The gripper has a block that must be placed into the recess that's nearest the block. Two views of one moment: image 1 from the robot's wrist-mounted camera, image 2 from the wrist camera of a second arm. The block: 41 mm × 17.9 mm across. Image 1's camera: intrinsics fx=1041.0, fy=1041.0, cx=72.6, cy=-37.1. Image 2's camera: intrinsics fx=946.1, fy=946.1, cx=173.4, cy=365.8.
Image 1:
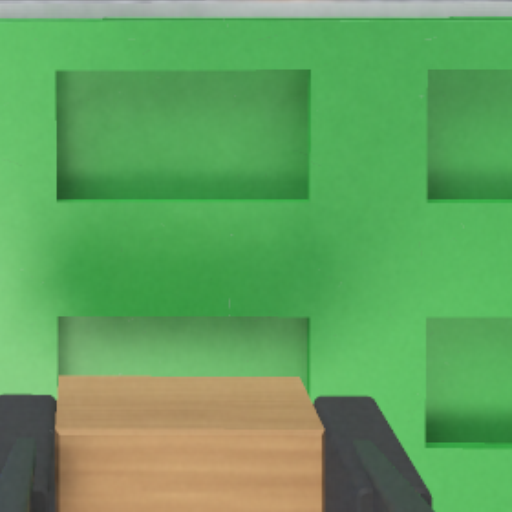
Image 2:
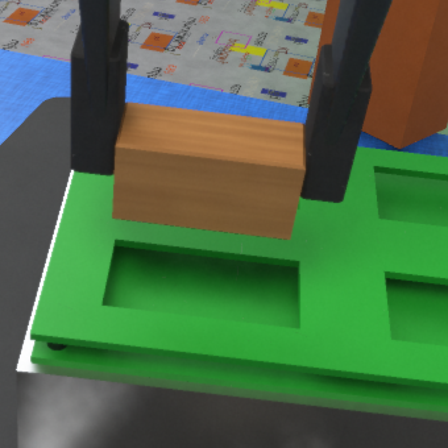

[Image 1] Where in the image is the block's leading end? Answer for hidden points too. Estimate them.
(178, 426)
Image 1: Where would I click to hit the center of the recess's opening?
(183, 381)
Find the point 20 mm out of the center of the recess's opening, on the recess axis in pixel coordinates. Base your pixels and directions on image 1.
(193, 431)
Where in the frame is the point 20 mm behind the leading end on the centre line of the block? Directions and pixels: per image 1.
(189, 488)
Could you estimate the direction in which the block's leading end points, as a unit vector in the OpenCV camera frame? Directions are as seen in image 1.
[0.02, -0.02, 1.00]
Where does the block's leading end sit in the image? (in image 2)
(203, 207)
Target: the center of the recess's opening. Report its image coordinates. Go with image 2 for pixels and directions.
(204, 282)
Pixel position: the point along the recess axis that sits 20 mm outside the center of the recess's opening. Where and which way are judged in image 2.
(213, 219)
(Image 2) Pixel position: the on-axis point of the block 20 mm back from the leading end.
(213, 134)
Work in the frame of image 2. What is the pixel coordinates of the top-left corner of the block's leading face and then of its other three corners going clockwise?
(123, 176), (287, 196), (287, 239), (115, 219)
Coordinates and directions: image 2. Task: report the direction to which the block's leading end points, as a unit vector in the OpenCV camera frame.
[-0.08, 0.68, 0.72]
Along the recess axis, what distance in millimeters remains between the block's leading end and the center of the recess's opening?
21.7 mm
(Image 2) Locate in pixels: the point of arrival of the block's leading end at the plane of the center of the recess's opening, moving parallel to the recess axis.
(194, 276)
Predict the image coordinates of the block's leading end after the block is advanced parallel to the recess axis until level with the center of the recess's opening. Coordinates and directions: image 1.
(169, 373)
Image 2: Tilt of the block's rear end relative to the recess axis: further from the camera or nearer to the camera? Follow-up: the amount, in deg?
Further, 0.3°
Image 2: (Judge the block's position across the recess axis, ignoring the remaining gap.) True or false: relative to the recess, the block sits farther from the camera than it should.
True
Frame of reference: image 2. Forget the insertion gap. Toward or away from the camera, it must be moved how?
Toward the camera
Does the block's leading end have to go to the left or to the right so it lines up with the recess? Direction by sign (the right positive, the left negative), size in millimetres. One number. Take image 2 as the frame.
2.7
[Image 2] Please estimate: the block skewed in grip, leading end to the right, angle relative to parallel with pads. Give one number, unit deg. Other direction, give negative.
-0.2
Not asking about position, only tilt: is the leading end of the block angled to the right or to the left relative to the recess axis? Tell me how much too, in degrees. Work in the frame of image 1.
Left, 0.3°
